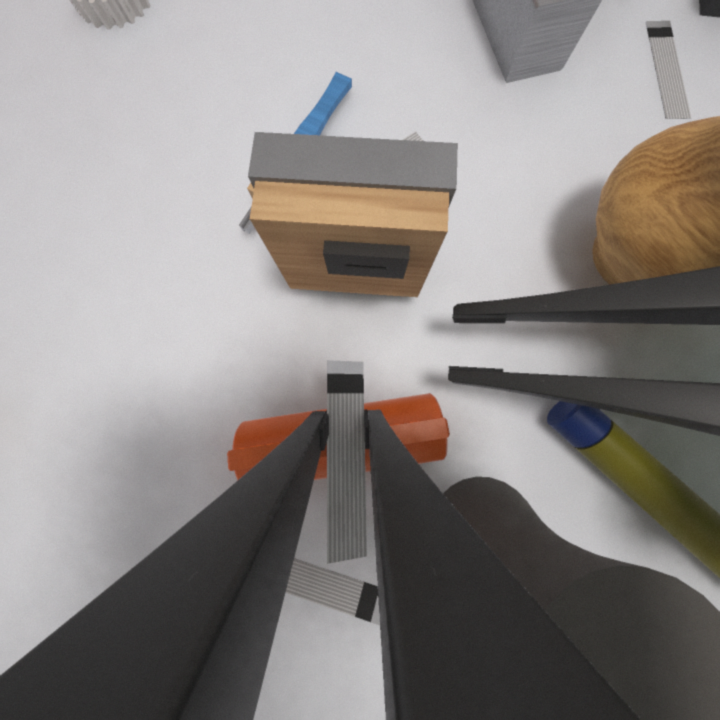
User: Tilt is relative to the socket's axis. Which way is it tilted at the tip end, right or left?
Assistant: left
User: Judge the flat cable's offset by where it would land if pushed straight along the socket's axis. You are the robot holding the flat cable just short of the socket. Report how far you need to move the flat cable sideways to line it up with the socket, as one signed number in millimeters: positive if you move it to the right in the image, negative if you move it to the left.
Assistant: +3.8 mm
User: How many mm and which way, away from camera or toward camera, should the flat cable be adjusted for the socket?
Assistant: 7.7 mm toward the camera.
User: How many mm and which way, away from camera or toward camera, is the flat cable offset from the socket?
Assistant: 7.7 mm away from the camera.
